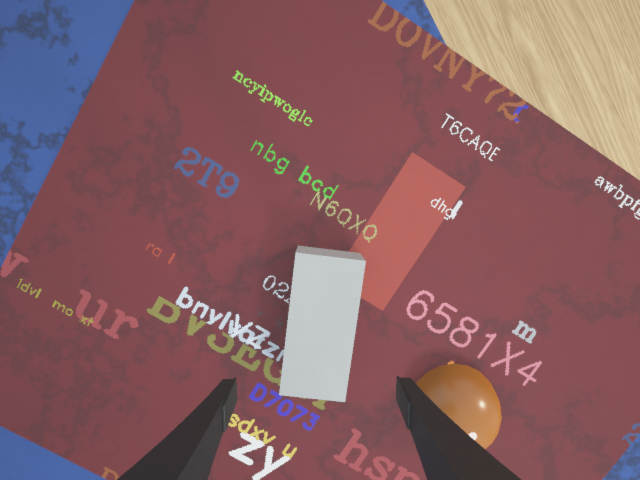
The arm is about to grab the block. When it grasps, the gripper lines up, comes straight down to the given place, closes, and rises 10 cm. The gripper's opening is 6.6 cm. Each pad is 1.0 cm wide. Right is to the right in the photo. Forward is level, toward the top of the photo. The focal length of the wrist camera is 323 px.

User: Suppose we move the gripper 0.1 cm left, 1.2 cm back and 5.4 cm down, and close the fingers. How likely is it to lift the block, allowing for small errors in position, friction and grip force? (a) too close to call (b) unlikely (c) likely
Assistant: a

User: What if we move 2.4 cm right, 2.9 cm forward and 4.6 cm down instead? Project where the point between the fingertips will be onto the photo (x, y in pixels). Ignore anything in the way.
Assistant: (359, 288)

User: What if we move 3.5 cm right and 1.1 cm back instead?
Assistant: (400, 411)

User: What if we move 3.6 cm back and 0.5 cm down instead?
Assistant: (316, 455)

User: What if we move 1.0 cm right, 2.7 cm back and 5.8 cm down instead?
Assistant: (333, 372)

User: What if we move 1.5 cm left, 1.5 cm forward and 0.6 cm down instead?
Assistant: (281, 346)

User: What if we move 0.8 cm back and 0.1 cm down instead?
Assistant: (316, 404)

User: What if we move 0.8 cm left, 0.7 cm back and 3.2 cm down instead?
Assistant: (302, 363)

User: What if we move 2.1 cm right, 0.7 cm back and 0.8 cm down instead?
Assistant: (364, 391)
